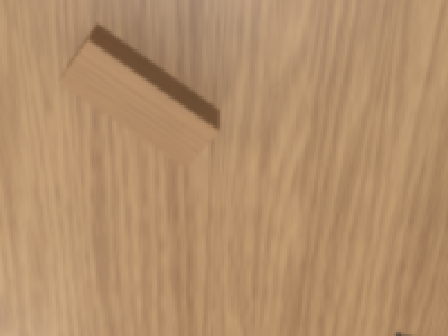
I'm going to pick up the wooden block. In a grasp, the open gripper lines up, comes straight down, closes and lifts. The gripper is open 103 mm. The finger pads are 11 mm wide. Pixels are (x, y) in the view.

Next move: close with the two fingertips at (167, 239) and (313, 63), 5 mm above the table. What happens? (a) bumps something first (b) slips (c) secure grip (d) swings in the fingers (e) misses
e
